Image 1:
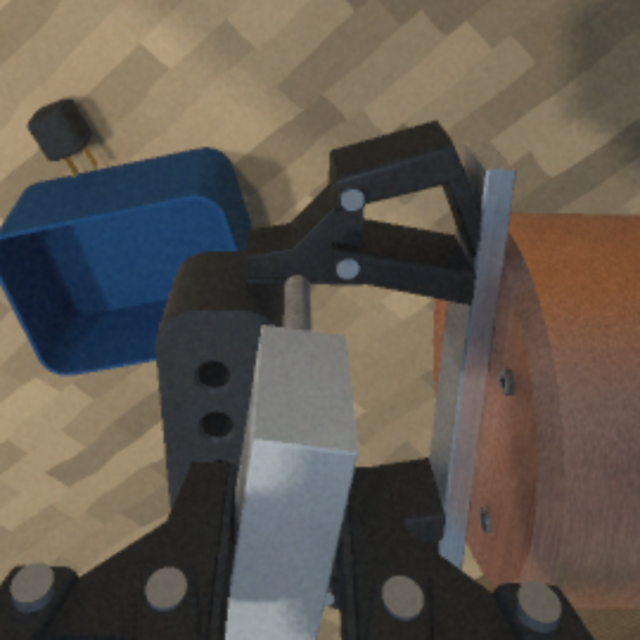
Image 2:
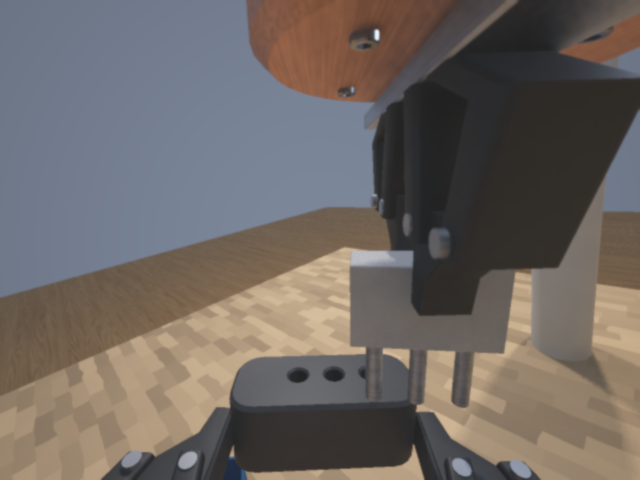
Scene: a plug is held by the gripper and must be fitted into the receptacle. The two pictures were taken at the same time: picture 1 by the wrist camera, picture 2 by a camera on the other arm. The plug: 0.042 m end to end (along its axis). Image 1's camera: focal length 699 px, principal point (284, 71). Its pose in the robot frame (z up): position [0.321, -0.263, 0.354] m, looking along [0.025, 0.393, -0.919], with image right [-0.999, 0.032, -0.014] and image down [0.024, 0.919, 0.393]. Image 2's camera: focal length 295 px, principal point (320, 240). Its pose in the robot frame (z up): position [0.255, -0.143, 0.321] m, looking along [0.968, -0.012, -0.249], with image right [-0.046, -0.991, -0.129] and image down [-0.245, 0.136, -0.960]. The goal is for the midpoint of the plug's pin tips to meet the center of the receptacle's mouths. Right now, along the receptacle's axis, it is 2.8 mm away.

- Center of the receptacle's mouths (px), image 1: (217, 427)
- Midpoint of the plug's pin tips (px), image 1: (288, 340)
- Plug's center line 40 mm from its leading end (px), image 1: (285, 540)
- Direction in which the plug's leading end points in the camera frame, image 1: [0.02, -0.30, 0.95]
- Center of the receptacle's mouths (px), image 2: (333, 373)
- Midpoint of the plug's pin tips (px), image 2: (415, 398)
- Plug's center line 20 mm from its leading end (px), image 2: (419, 337)
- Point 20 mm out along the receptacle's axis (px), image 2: (334, 319)
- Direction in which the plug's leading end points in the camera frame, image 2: [0.03, 0.97, 0.25]
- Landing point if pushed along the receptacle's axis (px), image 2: (415, 406)
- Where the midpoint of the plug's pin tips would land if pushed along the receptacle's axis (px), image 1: (288, 331)
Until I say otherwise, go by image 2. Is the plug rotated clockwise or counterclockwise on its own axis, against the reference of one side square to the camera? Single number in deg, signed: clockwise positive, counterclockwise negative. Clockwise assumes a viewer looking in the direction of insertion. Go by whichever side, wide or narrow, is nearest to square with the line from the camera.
-13
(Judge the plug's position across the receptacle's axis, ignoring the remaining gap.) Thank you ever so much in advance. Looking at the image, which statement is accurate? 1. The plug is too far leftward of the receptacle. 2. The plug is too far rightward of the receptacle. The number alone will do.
2
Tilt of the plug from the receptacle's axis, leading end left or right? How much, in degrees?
Right, 2 degrees
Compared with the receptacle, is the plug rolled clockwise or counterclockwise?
Clockwise
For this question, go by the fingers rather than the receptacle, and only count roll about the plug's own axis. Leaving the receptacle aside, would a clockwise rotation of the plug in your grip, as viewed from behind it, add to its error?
Yes
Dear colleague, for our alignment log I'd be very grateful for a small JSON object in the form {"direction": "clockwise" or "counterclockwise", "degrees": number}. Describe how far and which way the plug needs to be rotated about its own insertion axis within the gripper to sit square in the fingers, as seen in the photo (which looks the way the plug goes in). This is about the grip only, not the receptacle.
{"direction": "counterclockwise", "degrees": 7}
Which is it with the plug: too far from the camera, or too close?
Too close to the camera, 9.0 mm.
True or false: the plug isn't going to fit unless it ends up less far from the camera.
False
